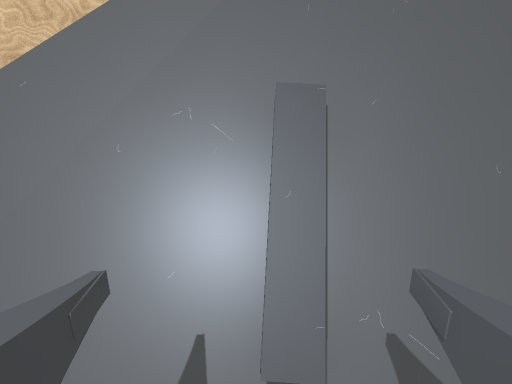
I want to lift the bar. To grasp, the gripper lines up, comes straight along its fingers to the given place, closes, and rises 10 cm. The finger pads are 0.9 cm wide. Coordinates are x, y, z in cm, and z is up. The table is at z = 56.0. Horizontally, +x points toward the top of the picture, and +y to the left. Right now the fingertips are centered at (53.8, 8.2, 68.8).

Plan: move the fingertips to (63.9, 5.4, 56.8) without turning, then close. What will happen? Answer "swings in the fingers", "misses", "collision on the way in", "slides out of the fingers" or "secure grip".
secure grip

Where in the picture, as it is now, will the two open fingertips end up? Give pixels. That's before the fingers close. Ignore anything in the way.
(229, 150) and (360, 149)

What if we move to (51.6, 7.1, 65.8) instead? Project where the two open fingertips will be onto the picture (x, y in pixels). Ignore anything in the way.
(161, 340) and (412, 339)

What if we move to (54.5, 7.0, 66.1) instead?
(168, 266) and (408, 265)

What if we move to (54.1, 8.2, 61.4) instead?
(168, 278) and (350, 277)

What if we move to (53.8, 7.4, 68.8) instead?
(134, 281) and (436, 279)

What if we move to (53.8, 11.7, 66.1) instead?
(54, 283) and (297, 281)

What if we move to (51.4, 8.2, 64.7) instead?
(143, 339) and (375, 338)

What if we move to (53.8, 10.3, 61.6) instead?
(128, 284) and (314, 283)
